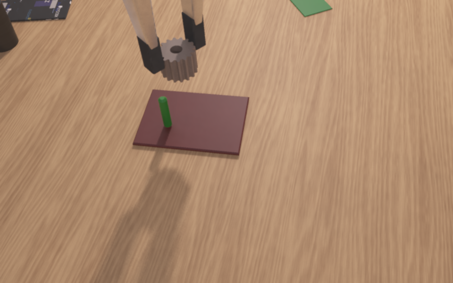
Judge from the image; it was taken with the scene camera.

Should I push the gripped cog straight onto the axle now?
Not yet. Shift the gripped cog 15.3 mm left and 7.2 mm toward the camera. Then slide it straight on.
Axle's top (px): [162, 98]
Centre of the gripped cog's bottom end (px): [179, 70]
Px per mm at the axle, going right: 1.5
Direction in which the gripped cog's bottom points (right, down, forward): [0.04, 0.63, 0.77]
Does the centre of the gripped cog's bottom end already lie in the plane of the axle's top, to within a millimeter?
No
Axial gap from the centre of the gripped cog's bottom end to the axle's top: 16.0 mm
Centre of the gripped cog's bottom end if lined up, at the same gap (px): [158, 81]
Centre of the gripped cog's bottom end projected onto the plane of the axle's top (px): [182, 87]
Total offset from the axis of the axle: 16.9 mm
